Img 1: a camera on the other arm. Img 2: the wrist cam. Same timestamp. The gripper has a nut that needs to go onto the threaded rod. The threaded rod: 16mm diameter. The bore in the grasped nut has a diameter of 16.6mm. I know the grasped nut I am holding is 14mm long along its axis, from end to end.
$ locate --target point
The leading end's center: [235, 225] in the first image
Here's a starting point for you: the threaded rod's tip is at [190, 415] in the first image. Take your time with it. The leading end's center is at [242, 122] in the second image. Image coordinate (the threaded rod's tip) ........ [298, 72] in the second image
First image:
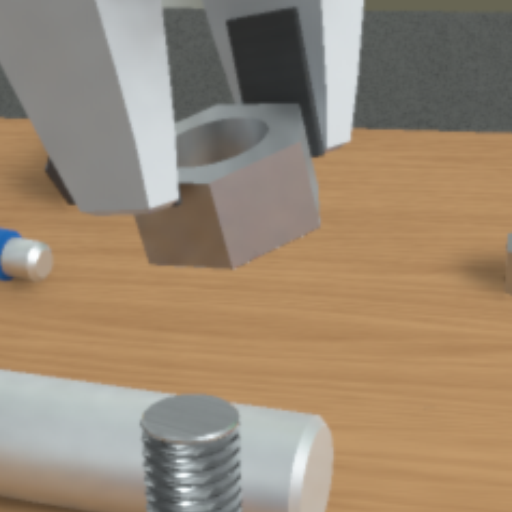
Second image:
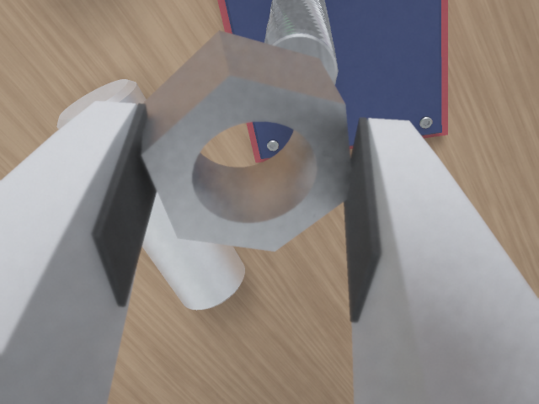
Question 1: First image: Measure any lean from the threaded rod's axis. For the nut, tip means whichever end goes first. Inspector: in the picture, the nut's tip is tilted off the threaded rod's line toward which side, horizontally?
Right
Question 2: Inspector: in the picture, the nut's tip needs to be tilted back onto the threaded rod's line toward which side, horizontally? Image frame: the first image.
Left
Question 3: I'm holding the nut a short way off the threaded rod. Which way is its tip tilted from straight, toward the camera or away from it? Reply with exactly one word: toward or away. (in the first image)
away
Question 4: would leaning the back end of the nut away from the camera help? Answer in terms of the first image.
yes
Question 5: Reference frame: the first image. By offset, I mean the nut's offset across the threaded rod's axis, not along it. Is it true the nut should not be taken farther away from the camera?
Yes
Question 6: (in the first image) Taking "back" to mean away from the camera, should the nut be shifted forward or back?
forward
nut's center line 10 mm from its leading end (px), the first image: [219, 164]
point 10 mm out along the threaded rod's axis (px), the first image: [187, 357]
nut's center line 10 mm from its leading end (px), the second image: [251, 160]
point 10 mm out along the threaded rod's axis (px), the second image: [298, 91]
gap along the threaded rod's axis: 29 mm
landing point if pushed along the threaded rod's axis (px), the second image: [255, 60]
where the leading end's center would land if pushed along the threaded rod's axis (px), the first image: [239, 400]
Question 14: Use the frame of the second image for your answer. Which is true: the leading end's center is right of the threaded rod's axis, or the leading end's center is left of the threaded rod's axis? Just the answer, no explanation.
left
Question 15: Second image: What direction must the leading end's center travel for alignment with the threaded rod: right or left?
right
